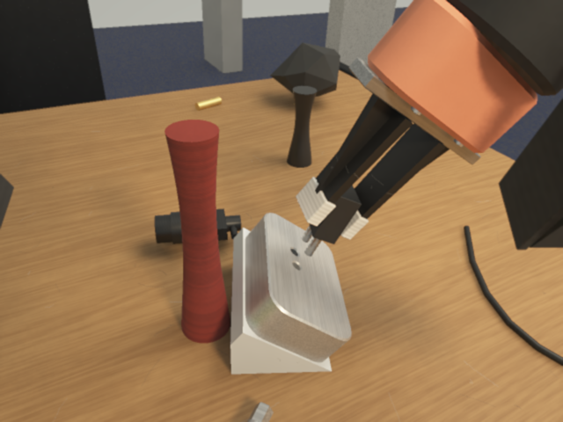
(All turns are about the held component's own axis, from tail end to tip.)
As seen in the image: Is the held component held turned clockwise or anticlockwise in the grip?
clockwise
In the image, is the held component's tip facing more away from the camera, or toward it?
away
